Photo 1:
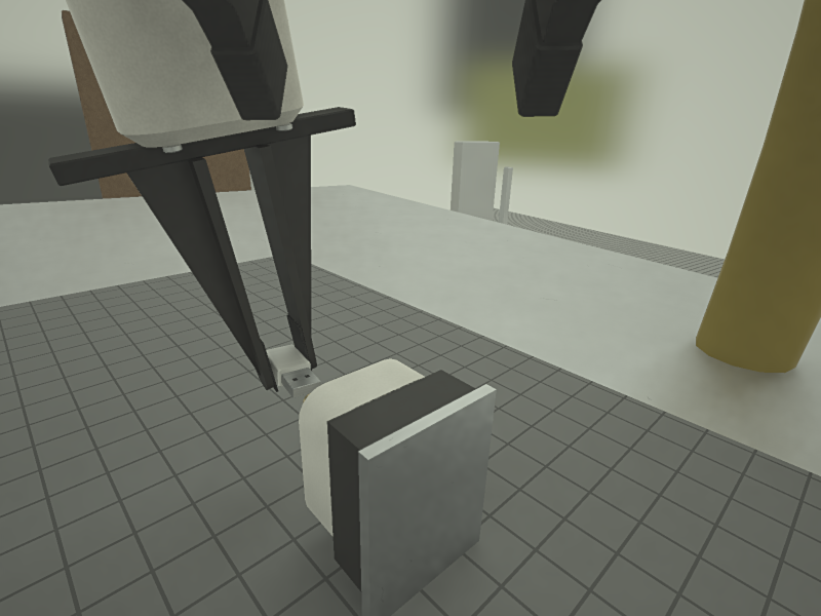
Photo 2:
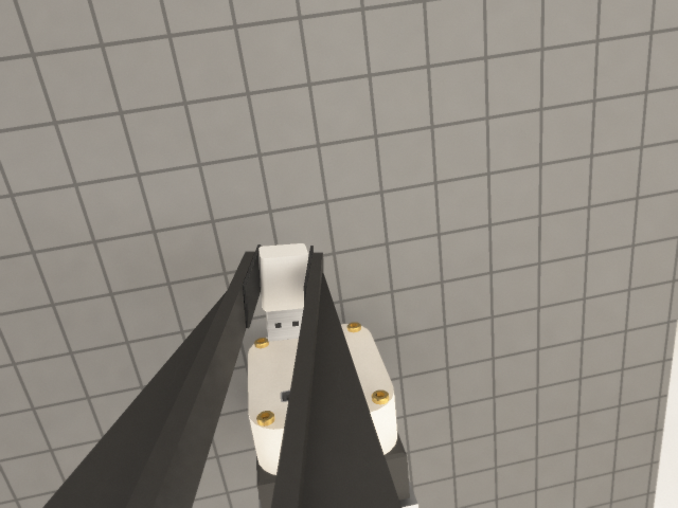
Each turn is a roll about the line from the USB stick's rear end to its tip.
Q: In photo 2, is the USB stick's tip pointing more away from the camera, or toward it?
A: away
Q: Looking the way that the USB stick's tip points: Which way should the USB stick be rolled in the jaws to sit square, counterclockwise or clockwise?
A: clockwise
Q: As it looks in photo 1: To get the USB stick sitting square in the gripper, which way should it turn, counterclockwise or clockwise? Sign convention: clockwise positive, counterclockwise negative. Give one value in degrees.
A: -13
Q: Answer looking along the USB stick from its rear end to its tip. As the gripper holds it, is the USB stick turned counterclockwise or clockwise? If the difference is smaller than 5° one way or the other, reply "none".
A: counterclockwise
